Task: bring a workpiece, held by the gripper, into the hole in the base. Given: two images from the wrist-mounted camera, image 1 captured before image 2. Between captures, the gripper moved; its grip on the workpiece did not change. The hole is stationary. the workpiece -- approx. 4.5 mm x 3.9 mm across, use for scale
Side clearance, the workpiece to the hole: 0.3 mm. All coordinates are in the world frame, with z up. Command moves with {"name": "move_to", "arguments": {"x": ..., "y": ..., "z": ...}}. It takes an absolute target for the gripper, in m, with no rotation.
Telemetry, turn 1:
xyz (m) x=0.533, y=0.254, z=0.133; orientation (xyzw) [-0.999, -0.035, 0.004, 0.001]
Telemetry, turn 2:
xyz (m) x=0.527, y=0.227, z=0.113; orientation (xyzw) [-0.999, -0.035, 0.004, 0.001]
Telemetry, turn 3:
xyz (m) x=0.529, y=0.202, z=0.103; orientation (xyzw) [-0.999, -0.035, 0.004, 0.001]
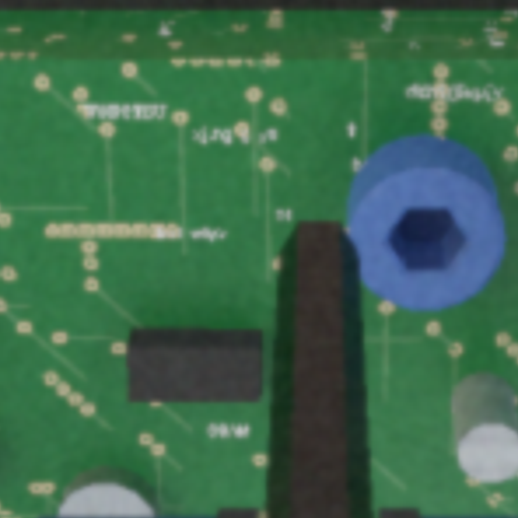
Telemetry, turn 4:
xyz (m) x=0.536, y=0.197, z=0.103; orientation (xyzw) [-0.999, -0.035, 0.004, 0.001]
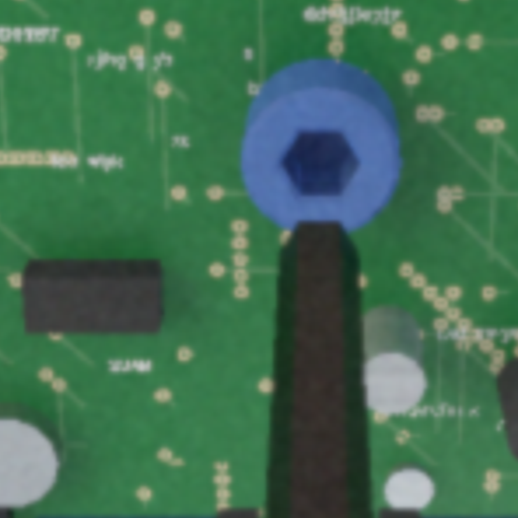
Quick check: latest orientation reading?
[-0.999, -0.035, 0.004, 0.001]

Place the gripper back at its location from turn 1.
{"name": "move_to", "arguments": {"x": 0.533, "y": 0.254, "z": 0.133}}
